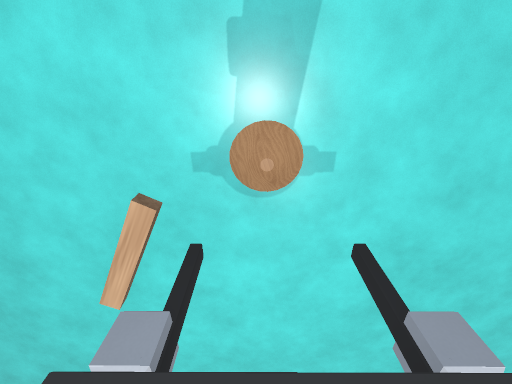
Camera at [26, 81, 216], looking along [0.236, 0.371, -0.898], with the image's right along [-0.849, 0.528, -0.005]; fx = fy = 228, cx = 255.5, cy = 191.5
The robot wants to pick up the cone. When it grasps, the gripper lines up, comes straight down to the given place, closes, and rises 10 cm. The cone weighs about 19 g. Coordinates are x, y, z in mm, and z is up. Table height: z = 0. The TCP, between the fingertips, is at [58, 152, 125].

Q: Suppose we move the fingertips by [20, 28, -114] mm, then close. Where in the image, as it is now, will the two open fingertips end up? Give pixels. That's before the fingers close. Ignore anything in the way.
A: [228, 201] and [302, 201]

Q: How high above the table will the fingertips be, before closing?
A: 11 mm

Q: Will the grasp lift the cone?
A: No.
